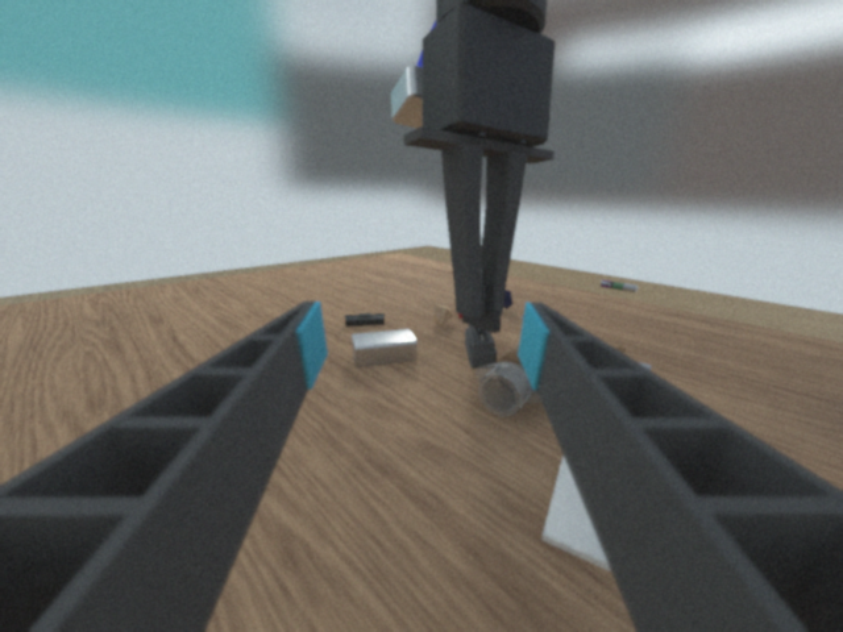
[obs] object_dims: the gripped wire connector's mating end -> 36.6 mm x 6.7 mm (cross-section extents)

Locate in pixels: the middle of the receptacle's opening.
(480, 331)
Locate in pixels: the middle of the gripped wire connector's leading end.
(480, 327)
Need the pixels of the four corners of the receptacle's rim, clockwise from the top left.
(473, 323), (482, 323), (489, 341), (479, 341)
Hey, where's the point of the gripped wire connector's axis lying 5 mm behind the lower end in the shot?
(480, 320)
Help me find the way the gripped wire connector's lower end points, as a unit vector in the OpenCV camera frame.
[0.00, 0.97, 0.23]
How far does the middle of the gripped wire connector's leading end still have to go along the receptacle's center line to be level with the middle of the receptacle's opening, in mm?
6.4 mm
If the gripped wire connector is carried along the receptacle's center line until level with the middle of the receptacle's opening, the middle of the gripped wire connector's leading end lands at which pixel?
(479, 334)
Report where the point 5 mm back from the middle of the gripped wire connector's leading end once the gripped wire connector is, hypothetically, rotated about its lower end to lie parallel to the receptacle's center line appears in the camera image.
(480, 320)
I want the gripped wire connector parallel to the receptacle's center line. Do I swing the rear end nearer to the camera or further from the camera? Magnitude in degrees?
nearer, 6°
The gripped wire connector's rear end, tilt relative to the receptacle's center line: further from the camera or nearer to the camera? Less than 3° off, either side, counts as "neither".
further
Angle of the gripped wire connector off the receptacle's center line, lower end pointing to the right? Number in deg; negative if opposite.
2
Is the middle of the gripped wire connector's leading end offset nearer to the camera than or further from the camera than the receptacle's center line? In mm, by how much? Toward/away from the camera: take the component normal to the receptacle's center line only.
Hard to tell from this view: somewhere between 13.0 mm nearer and 1.0 mm nearer. A closer look or another angle would help.
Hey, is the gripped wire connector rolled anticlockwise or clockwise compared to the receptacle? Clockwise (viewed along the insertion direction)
anticlockwise
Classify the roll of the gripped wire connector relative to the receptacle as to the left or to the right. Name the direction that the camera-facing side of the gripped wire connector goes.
right
